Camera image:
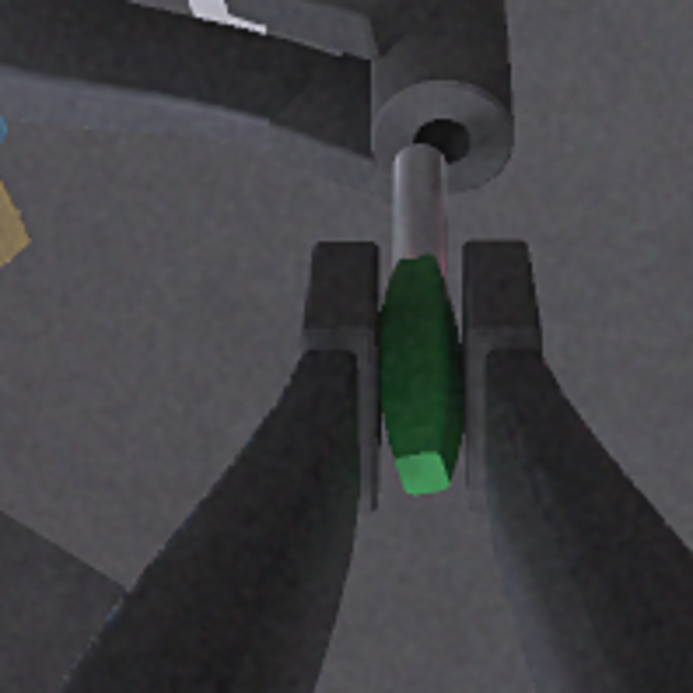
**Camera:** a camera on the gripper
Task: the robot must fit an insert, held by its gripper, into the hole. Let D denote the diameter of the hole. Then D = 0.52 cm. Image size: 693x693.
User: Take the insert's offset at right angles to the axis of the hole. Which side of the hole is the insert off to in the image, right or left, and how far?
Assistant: Left, 2.0 mm
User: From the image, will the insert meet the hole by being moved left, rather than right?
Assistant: No
